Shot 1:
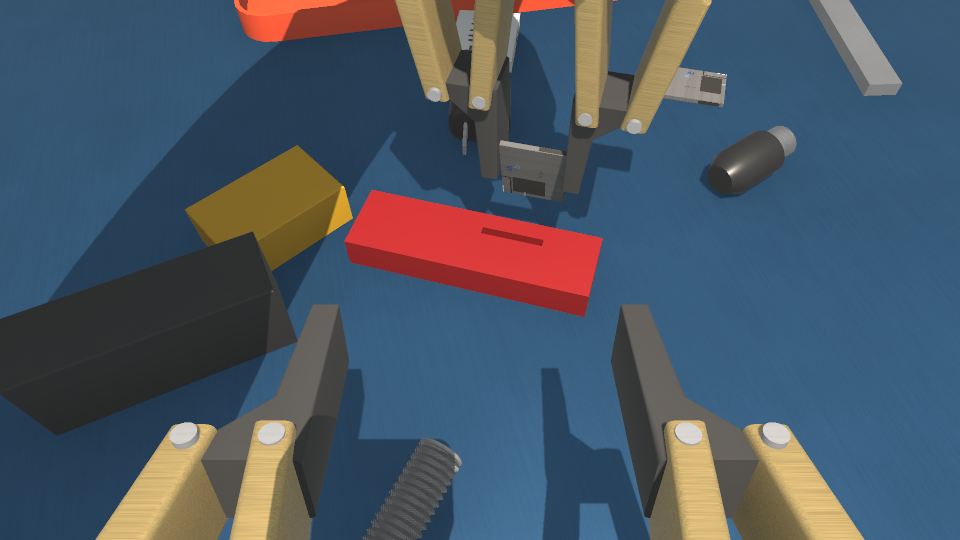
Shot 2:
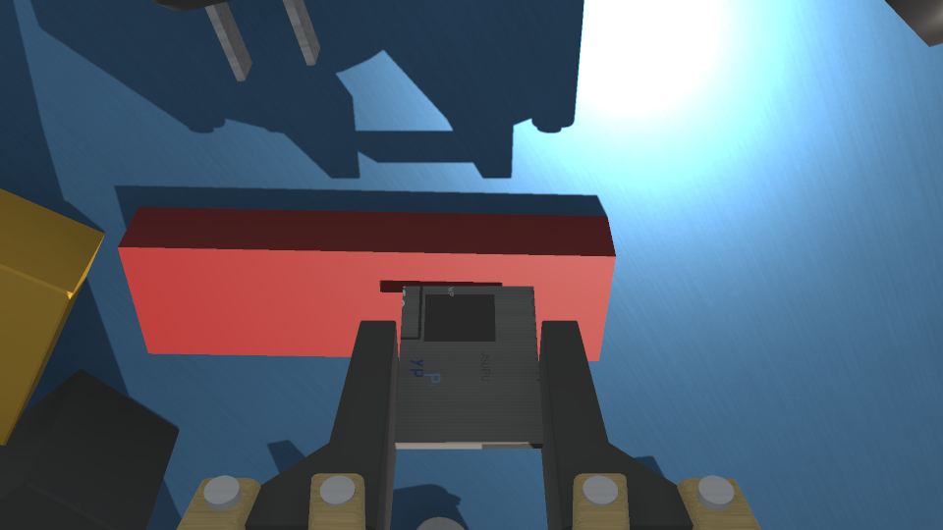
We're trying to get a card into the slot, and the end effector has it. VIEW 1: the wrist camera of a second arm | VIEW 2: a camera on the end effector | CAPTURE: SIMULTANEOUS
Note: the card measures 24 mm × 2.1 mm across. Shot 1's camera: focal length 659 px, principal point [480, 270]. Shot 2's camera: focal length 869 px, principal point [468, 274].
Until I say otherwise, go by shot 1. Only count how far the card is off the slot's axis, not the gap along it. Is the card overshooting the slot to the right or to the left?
right
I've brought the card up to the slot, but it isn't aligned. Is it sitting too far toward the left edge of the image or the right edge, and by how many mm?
The right edge, 7.7 mm
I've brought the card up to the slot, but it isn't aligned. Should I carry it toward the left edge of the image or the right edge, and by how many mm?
The left edge, 7.7 mm
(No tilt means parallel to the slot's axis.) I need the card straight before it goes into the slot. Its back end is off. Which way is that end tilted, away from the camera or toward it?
Toward the camera.
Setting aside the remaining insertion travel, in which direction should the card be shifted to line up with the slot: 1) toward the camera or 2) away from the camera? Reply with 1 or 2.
1
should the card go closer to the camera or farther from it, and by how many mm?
closer to the camera, 10.0 mm
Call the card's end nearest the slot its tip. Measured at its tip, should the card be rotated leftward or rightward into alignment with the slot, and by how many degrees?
Leftward, 2°
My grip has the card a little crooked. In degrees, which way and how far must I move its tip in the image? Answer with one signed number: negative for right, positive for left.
2°
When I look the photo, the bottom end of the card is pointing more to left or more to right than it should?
right
